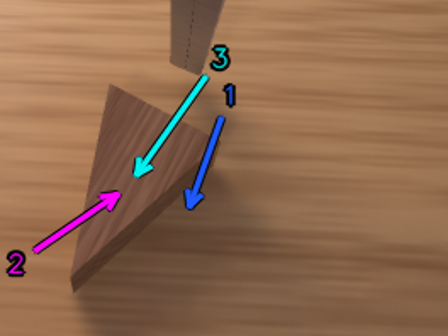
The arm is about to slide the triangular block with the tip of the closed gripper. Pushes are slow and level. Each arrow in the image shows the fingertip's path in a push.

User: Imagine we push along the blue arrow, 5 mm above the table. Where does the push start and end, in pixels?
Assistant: From (221, 118) to (189, 206)

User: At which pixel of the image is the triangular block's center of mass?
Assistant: (134, 172)

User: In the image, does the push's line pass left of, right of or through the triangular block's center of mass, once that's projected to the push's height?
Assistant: Right of it

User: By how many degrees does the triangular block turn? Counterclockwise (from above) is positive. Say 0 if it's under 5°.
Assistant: -32
